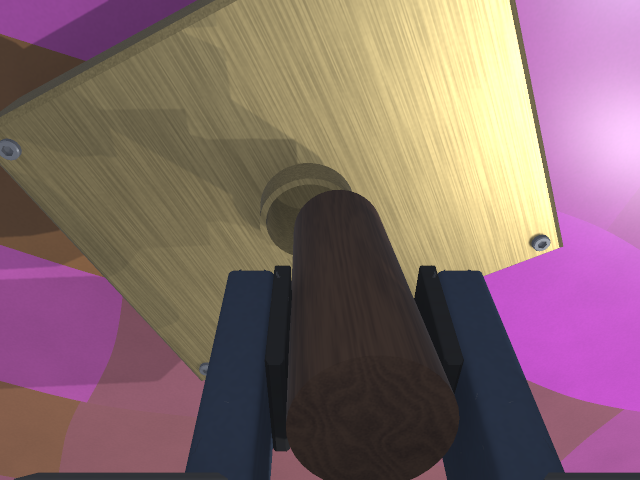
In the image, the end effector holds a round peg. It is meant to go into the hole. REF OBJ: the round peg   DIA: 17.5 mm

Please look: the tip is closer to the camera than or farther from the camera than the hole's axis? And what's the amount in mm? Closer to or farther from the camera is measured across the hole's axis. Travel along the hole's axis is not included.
Closer, 0.1 mm

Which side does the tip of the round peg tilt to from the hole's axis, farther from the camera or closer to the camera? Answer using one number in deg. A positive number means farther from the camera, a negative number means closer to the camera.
11

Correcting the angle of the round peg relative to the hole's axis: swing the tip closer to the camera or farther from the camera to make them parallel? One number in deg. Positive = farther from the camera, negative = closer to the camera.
-11

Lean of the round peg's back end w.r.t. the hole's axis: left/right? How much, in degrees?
Left, 1°
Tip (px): [337, 231]
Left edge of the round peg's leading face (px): [294, 237]
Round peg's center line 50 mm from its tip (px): [369, 409]
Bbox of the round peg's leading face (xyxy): [294, 189, 381, 271]
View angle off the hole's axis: 32°
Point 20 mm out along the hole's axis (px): [314, 283]
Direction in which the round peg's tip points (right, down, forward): [-0.03, -0.40, 0.92]
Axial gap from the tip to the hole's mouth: 5.0 mm
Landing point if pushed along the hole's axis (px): [335, 218]
